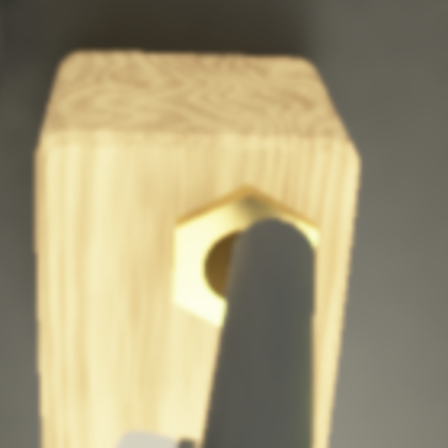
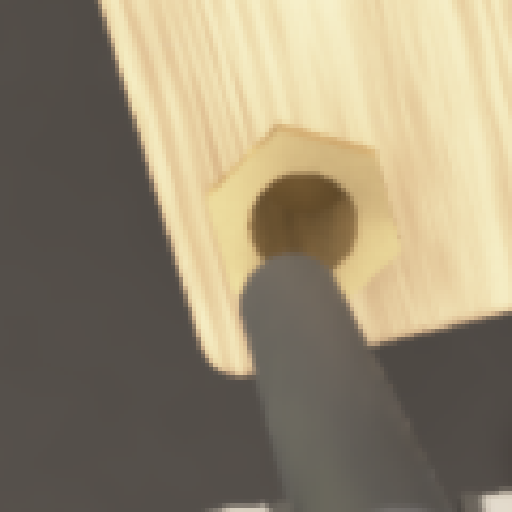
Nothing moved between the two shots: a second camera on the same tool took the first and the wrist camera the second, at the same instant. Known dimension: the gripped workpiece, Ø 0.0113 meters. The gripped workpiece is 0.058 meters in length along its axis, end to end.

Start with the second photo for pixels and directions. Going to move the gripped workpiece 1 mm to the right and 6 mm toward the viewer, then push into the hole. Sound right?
No. Tilt the gripped workpiece's back end 8 degrees to the left and 2 degrees away from the viewer, pivoting on its tip. Then make that move, and push it straight in.
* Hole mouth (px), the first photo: (244, 267)
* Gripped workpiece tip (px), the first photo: (274, 256)
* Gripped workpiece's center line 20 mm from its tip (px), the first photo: (267, 331)
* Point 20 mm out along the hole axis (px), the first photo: (258, 340)
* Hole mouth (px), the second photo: (303, 225)
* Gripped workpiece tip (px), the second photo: (290, 303)
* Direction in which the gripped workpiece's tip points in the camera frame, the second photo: [-0.16, -0.17, 0.97]
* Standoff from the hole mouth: 8 mm
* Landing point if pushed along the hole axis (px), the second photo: (291, 279)
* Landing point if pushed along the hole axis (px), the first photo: (268, 231)
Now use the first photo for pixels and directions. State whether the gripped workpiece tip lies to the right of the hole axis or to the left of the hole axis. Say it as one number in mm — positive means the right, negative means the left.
4
